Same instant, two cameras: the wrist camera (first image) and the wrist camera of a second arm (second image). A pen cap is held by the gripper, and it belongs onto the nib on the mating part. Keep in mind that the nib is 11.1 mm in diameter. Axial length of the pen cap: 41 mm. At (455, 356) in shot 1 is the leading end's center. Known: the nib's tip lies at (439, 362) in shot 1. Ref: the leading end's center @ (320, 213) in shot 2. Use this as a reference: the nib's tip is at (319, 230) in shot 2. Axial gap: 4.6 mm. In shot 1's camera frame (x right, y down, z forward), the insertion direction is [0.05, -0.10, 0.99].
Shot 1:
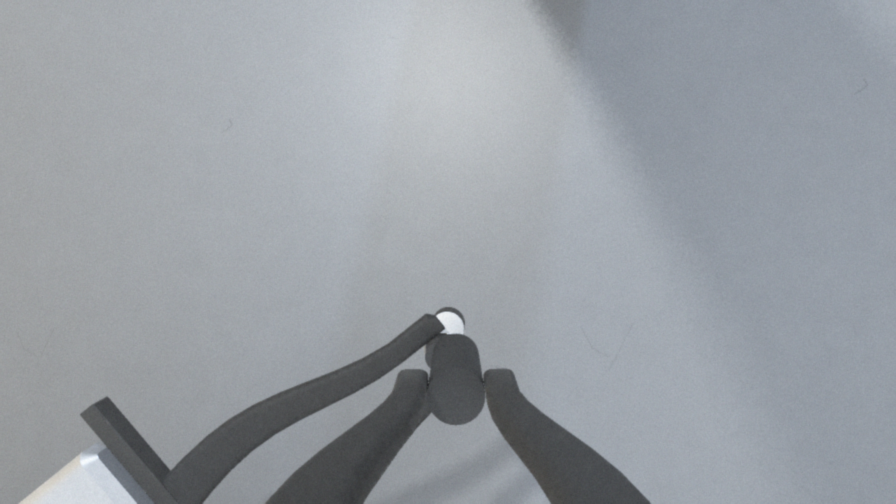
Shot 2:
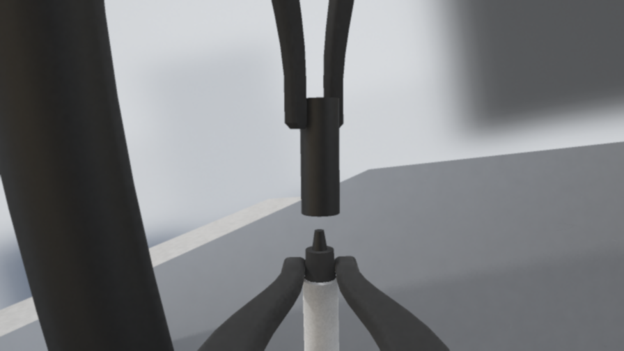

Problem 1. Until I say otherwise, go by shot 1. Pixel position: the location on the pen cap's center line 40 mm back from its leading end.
(456, 395)

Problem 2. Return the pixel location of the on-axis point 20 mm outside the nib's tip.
(434, 382)

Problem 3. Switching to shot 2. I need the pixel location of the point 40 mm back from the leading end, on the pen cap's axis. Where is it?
(319, 102)

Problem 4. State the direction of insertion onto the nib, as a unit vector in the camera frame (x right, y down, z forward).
[0.02, 0.99, 0.13]

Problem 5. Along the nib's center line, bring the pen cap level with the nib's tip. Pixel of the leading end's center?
(320, 226)

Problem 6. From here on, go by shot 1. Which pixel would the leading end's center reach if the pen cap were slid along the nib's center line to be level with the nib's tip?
(456, 352)

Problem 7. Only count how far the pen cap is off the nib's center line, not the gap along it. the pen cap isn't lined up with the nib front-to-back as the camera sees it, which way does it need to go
back, away from the camera

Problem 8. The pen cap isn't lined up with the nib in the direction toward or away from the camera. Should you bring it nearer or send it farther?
Farther

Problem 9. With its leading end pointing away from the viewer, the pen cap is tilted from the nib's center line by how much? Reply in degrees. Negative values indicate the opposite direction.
+2

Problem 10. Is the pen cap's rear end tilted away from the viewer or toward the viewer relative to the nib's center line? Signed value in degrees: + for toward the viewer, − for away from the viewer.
+2

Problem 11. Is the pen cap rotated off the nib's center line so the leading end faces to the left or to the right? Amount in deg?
Left, 2 degrees

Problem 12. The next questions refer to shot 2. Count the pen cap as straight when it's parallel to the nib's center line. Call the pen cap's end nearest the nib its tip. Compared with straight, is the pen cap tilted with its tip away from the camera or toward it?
It's tilted with its tip toward the camera.

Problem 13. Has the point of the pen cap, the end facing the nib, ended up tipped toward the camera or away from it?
Toward the camera
